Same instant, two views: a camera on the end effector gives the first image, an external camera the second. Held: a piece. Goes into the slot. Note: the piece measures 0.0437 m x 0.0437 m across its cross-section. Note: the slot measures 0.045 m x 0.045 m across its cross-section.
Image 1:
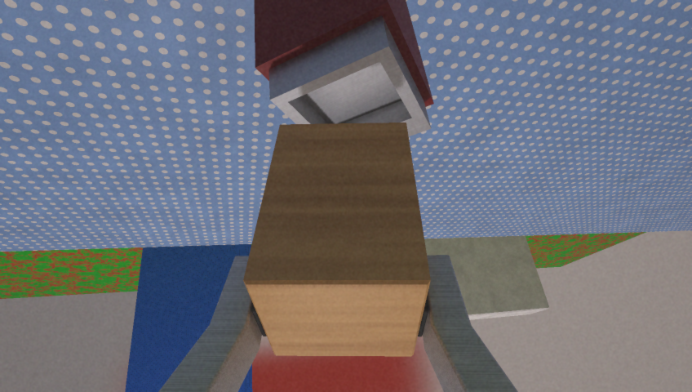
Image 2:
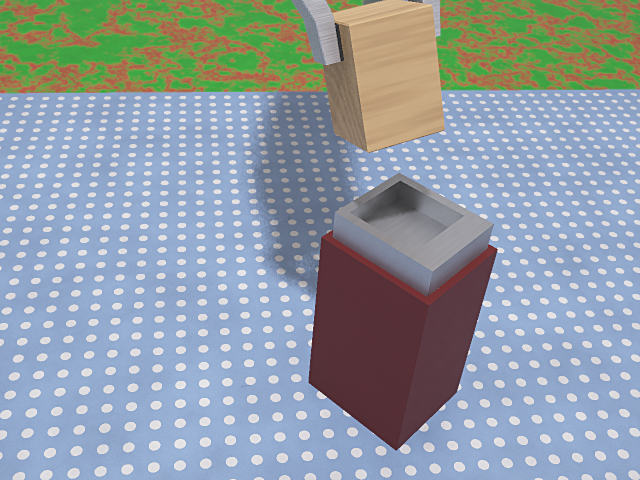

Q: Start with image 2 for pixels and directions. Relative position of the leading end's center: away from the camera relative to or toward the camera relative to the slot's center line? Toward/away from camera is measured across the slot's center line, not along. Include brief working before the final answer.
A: Image 2: leading end at x=387, y=132, slot at x=407, y=214
Image 1: leading end at x=345, y=169, slot at x=353, y=110
Let g be the gap along the axis, d the offset away from image 2's camera, and s the offset to the right in image 2
s ≈ -17.2 mm
In image 2 it looks 40.4 mm out along the axis: 0.8 g + 0.6 d + 0.02 s = 40.4
In image 1 it looks 21.3 mm out along the axis: 0.79 g - 0.49 d + 0.37 s = 21.3
Solving: g = 42.2 mm, d = 11.6 mm
Answer: Away

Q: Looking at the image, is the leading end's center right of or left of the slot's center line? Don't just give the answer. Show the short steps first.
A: Leading end at x=387, y=132, slot at x=407, y=214
Gap along the axis ≈ 42.2 mm
Pushed straight in, it lands at x=378, y=197
Its miss has a component of 31.2 px left
Scale that way ≈ 1.81 px/mm
Offset = 31.2 / 1.81 = 17.2 mm
Answer: Left

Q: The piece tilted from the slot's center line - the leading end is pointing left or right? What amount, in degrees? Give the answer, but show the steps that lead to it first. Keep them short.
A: Leading end at x=387, y=132
50 mm back along its center line: x=375, y=37
If it were straight, that would be at x=400, y=44
The difference has a component of 27.4 px left
At about 2.04 px/mm, that's 27.4 / 2.04 = 13.4 mm
Its rear end leans asin(13.4 / 50) = 16° that way, so its leading end points right
Answer: Right, 16°

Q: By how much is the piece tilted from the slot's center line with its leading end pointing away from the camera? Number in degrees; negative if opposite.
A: -12

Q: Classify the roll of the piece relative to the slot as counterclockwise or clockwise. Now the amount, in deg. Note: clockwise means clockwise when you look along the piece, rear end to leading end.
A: Clockwise, 25°
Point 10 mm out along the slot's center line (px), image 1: x=356, y=127
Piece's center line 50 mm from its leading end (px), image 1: x=341, y=282
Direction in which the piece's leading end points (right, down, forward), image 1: [0.02, -0.72, 0.70]
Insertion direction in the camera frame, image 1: [-0.12, -0.89, 0.44]
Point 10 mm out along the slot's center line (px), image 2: x=409, y=199
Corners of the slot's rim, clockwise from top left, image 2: x=349, y=212, x=400, y=180, x=464, y=215, x=415, y=251
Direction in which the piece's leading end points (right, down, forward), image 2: [0.17, 0.89, 0.42]
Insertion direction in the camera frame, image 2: [-0.06, 0.77, 0.64]
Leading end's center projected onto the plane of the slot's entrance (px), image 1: x=334, y=85

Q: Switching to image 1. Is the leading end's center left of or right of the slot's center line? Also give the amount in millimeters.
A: Left, 7.2 mm

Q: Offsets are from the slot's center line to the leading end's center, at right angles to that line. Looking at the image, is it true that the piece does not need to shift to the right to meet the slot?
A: No
